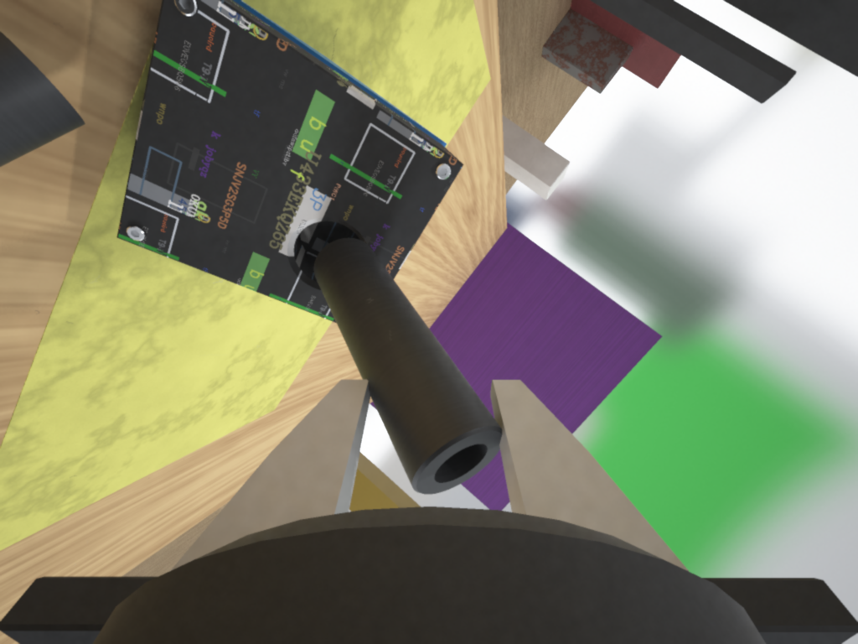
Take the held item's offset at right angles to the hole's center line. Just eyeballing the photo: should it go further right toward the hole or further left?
It should go further left.
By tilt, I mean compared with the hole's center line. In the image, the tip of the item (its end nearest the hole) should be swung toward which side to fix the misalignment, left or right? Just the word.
right
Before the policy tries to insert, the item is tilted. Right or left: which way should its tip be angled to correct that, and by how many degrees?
Right, 20 degrees
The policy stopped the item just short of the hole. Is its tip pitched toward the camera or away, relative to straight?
Its tip is pitched toward the camera.
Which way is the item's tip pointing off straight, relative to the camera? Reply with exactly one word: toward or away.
toward
